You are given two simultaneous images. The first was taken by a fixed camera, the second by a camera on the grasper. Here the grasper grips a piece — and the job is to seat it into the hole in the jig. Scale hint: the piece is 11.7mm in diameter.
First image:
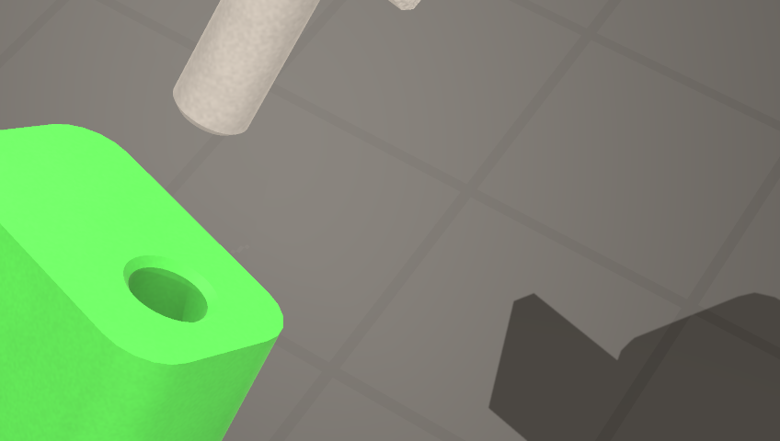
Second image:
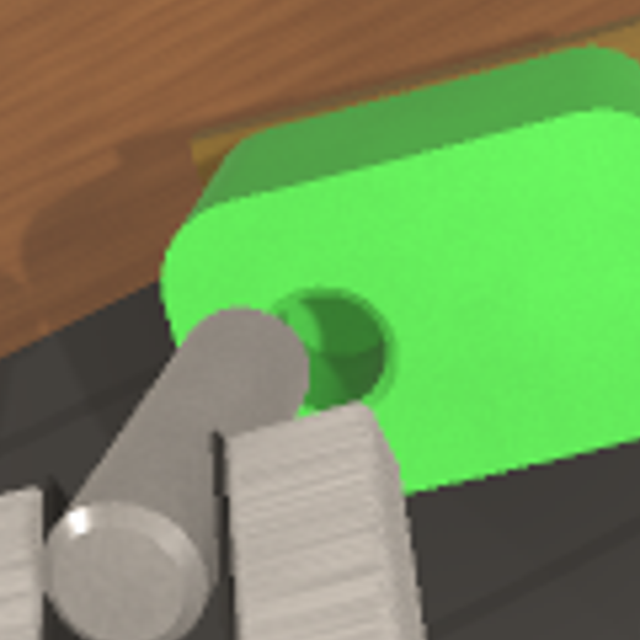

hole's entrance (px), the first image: (171, 288)
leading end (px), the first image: (207, 114)
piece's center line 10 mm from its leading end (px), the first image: (238, 58)
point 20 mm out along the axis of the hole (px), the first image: (221, 186)
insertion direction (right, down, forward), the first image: [-0.43, 0.78, 0.46]
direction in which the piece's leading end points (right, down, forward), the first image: [-0.47, 0.74, 0.48]
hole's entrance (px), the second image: (323, 357)
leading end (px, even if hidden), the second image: (246, 364)
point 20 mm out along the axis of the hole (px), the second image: (302, 423)
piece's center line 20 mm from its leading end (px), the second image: (198, 449)
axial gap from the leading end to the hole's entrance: 35 mm
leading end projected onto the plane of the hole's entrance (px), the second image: (292, 256)
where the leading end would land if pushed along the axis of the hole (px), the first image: (117, 301)
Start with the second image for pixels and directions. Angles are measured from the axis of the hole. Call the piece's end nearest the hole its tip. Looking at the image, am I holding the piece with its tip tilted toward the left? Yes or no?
No
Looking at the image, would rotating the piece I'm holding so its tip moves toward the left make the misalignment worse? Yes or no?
No
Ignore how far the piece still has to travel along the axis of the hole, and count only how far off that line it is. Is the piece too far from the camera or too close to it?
Too close to the camera, by 10 mm.
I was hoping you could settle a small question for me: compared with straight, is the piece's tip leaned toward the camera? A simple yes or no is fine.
Yes
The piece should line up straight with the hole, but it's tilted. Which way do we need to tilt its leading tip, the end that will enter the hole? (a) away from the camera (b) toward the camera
a
